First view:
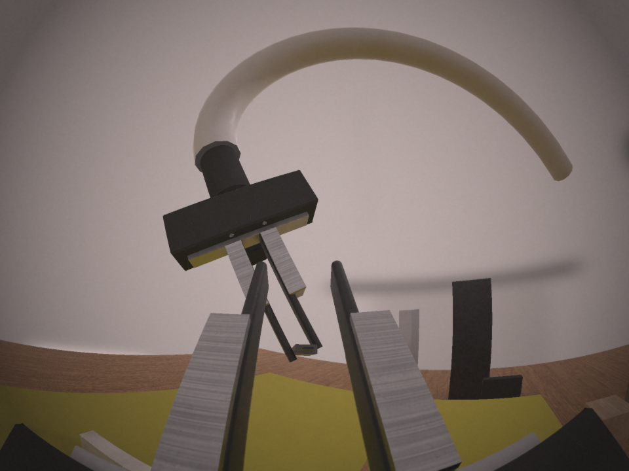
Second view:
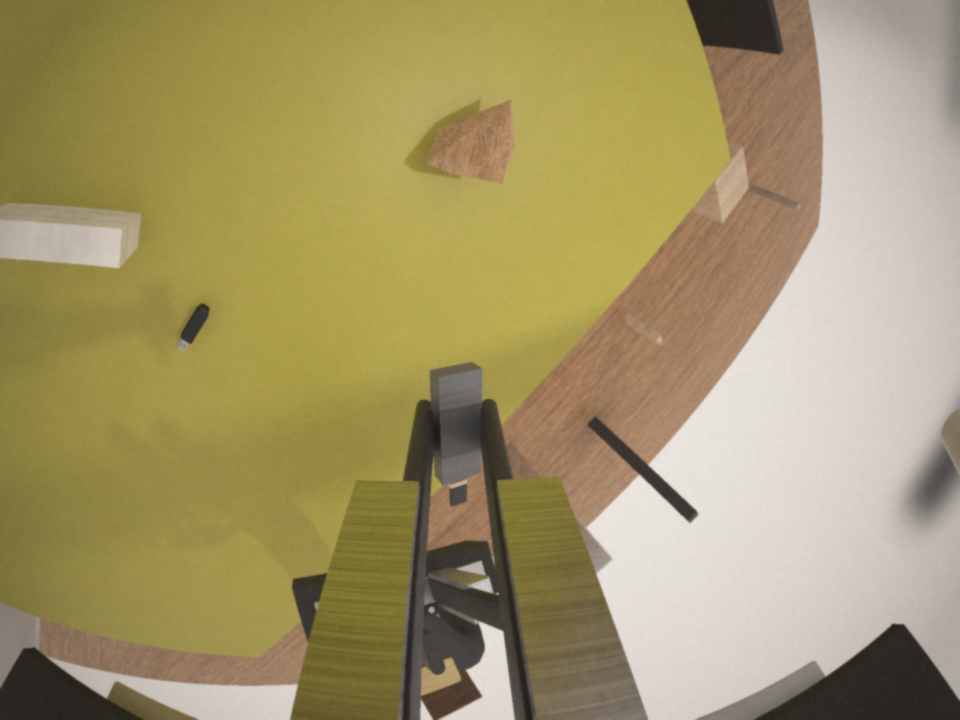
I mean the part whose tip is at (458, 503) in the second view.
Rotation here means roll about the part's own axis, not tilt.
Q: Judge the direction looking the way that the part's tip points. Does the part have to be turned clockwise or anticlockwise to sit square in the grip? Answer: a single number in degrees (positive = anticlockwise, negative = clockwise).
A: -27
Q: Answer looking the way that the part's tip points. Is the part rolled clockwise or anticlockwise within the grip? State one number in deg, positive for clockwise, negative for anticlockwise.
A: -27
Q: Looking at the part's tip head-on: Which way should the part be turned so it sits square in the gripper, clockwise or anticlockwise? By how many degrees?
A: 27° anticlockwise
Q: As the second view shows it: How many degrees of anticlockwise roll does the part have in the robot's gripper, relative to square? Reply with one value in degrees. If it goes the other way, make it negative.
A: 27
